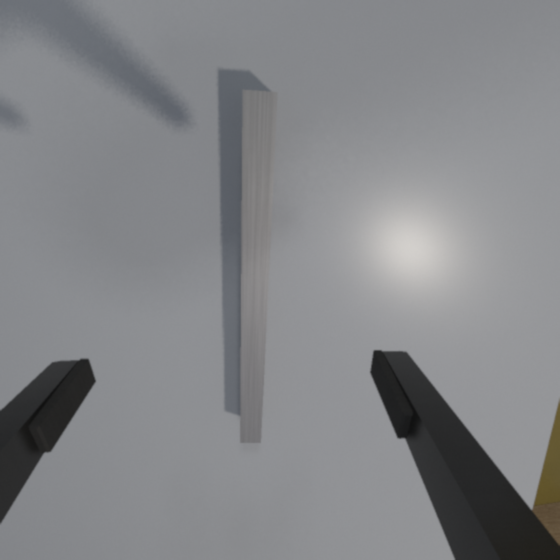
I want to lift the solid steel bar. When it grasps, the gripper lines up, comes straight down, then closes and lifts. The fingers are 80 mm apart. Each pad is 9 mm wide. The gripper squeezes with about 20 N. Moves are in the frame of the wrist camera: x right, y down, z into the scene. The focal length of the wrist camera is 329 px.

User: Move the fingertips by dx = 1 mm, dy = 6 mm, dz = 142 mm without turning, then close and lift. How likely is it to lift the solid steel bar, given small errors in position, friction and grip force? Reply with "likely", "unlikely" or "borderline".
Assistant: borderline

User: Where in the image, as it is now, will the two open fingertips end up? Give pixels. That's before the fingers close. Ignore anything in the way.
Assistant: (207, 324) and (319, 321)

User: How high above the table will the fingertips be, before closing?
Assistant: 24 mm
